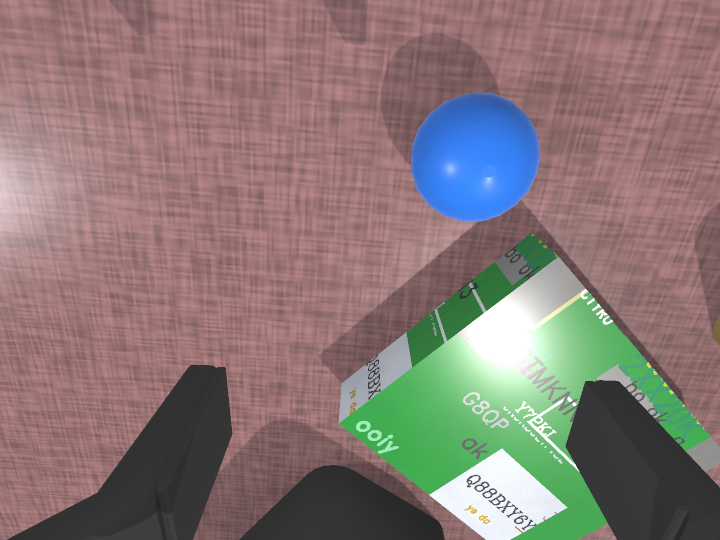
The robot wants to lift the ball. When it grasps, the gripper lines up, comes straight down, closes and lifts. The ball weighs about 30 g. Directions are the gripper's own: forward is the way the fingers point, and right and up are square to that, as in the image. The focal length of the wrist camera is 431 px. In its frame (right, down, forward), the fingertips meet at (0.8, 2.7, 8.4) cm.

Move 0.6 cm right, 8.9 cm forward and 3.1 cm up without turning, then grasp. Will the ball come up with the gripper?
No
